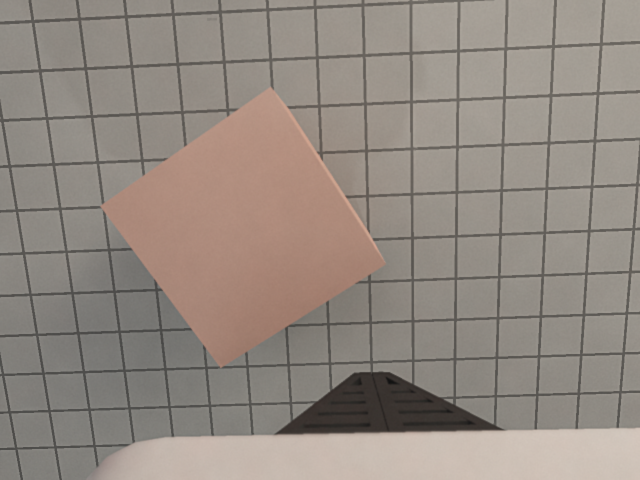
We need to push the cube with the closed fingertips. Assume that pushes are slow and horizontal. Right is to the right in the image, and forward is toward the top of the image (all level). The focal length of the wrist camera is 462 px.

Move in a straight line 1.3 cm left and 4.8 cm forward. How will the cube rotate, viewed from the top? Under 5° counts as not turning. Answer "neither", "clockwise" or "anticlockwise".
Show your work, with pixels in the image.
The push goes from (371, 400) to (321, 208).
In the image, it goes mostly up.
The center of mass is at (258, 220). Projected to the push's height, it's at (251, 228).
The push's line passes right of the center of mass.
Pushing up, right of the center of mass, turns it counterclockwise.
Answer: anticlockwise
